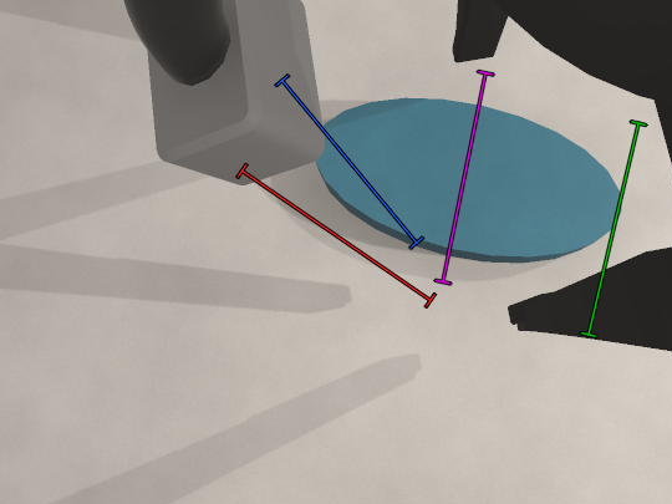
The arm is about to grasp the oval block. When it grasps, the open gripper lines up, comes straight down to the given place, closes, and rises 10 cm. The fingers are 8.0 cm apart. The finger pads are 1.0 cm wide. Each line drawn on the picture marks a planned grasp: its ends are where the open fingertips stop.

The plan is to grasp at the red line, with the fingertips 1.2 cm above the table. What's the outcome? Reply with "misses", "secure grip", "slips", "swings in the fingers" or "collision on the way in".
misses
